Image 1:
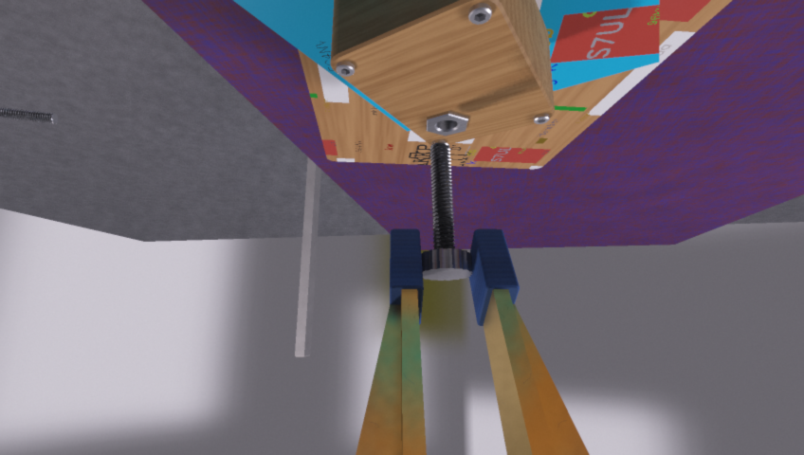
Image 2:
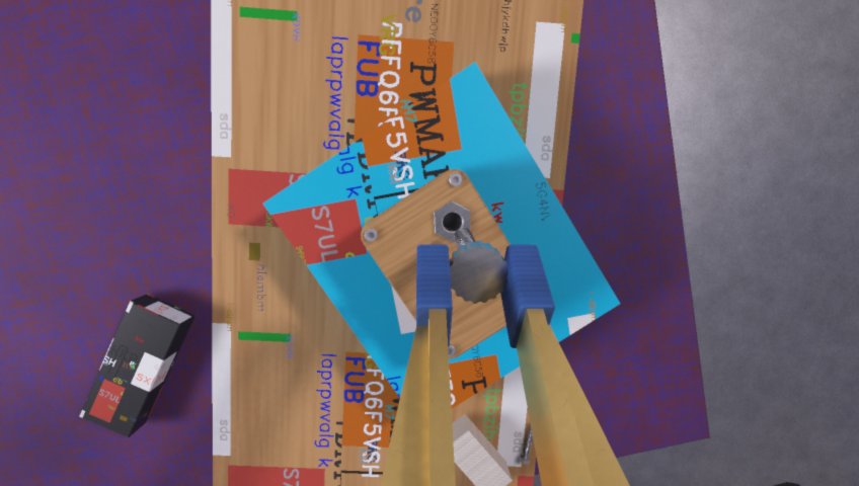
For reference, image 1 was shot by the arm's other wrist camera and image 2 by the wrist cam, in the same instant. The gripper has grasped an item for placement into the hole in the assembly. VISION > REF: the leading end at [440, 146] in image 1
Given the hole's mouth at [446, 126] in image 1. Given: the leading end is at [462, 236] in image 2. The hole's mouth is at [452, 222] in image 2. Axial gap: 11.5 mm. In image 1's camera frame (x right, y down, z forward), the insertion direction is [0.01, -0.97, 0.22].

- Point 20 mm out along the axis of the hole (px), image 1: [447, 171]
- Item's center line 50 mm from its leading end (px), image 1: [445, 270]
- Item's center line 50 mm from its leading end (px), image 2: [477, 273]
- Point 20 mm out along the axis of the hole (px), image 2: [456, 226]
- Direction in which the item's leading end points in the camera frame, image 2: [-0.02, -0.26, 0.97]
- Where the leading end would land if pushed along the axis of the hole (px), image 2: [460, 233]
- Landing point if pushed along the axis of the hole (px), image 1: [439, 120]
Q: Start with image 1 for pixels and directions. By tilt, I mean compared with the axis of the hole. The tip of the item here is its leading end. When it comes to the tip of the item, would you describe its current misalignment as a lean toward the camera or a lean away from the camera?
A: Away
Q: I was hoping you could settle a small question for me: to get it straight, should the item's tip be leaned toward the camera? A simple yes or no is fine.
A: Yes
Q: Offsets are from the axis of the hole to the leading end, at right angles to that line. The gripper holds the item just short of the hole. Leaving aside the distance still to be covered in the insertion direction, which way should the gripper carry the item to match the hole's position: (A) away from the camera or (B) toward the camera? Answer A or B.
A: A
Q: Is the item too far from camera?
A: No
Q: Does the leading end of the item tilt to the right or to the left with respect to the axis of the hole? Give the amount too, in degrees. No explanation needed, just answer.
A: Left, 2 degrees
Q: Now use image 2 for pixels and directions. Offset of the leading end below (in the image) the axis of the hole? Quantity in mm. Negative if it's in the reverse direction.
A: 5.1
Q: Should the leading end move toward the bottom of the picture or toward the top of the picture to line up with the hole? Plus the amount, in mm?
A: Up, 5.1 mm
